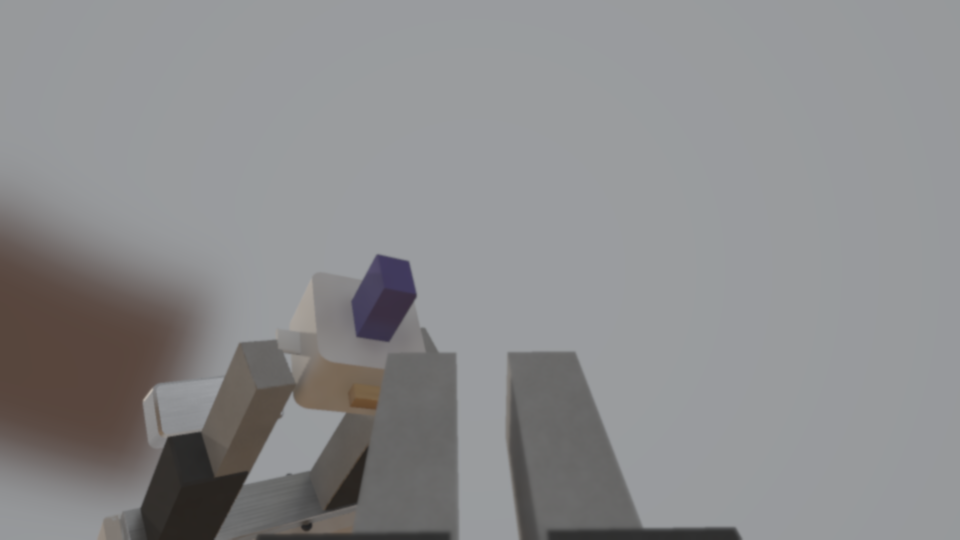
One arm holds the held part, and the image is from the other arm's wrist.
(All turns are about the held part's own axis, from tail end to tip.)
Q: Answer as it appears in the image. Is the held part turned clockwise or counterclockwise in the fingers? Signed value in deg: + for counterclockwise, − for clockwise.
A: -17
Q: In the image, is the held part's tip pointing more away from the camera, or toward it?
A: toward
